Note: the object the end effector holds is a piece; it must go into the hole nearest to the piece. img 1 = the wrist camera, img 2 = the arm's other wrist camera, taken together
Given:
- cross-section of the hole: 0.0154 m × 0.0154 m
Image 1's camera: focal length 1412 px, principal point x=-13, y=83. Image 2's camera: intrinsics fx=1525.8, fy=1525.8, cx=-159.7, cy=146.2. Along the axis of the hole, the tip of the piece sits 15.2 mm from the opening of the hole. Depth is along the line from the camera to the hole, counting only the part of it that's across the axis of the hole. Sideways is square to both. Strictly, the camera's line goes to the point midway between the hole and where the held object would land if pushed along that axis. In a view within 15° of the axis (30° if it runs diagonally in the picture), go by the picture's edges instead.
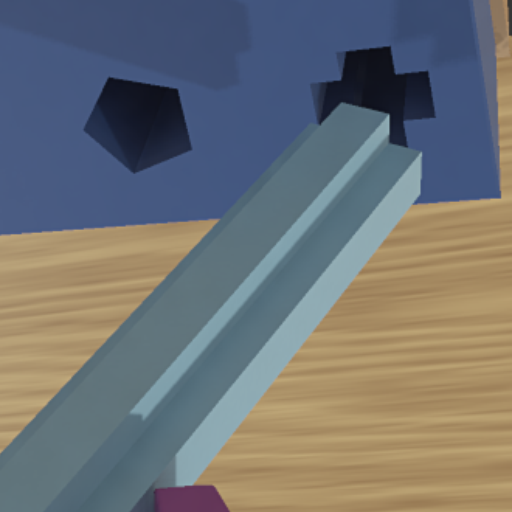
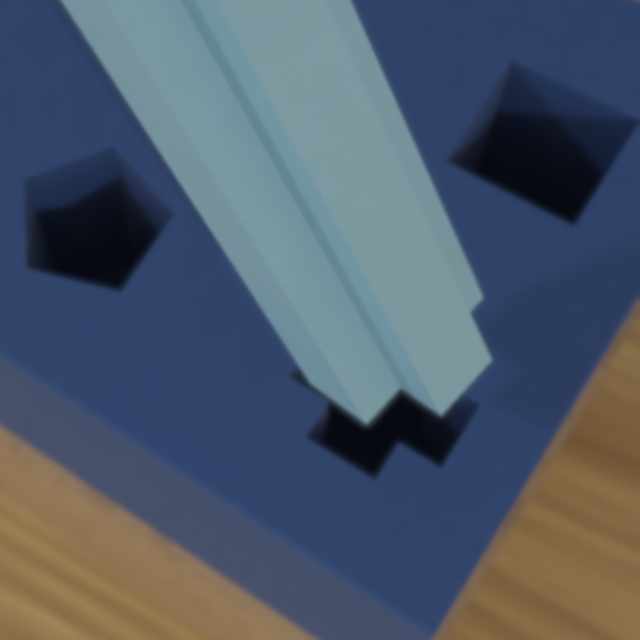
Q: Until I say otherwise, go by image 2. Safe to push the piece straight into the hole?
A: No. Tilt the piece's back end 20° to the right and 6° nearer to the camera, pivoting on its tip. Roll it 10° anticlockwise, as seen from its back end. Then push it straight in.
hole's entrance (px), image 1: x=372, y=100
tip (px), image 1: x=364, y=157
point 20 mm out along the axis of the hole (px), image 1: x=362, y=177
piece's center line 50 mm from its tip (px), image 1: x=153, y=403
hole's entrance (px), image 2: x=383, y=390
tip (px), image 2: x=395, y=341
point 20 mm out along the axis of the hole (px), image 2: x=401, y=324
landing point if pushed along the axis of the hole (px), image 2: x=382, y=389
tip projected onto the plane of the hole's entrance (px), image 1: x=371, y=100
